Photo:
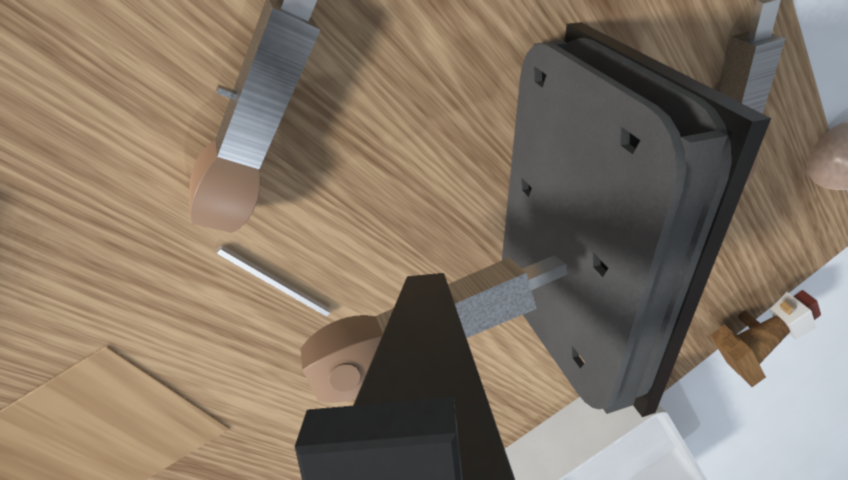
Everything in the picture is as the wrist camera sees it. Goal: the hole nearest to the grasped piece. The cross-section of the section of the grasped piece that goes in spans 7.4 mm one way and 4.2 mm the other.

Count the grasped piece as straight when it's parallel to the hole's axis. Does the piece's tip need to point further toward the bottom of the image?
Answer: Yes
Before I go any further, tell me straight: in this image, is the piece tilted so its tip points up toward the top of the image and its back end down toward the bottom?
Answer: Yes
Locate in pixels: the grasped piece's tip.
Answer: (561, 265)
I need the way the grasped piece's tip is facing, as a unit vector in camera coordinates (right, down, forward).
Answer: [0.92, -0.38, 0.13]
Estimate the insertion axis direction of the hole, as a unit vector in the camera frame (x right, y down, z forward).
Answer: [0.94, -0.20, 0.27]
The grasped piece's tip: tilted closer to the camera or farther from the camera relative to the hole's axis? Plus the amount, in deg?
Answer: Closer, 9 degrees
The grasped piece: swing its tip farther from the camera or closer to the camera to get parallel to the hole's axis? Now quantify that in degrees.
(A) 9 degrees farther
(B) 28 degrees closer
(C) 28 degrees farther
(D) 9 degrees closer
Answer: A
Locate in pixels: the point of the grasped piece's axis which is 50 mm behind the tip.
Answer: (404, 333)
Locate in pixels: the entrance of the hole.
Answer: (599, 266)
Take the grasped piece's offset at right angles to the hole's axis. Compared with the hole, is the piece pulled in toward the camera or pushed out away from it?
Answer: Pushed out
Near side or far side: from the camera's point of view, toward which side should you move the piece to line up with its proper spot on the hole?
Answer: Near side
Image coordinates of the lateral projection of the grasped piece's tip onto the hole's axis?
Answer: (569, 273)
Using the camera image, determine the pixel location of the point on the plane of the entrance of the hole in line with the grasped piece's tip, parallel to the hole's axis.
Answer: (591, 258)
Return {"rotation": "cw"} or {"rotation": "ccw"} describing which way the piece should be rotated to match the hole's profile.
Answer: {"rotation": "cw"}
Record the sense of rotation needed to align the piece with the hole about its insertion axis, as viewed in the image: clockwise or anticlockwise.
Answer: clockwise
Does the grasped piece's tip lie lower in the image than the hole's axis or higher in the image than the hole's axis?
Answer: Higher
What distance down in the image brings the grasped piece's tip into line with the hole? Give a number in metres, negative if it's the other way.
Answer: 0.003
